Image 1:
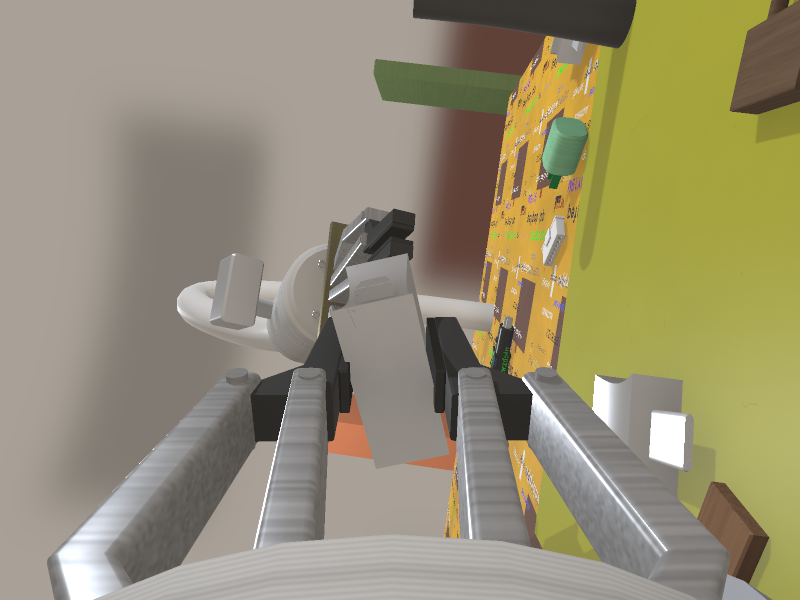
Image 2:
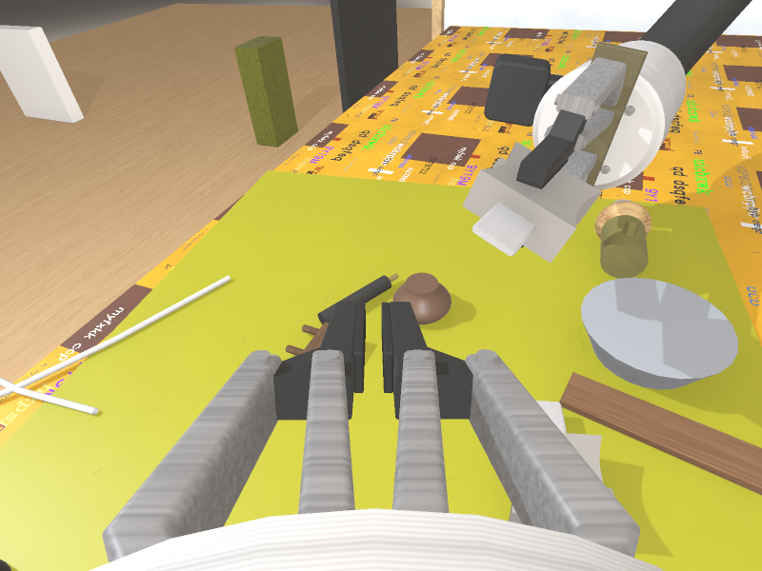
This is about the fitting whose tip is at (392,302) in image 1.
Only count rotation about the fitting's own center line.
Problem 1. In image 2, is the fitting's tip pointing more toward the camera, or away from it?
Toward

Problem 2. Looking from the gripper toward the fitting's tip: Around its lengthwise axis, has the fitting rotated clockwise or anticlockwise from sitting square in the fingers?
Anticlockwise
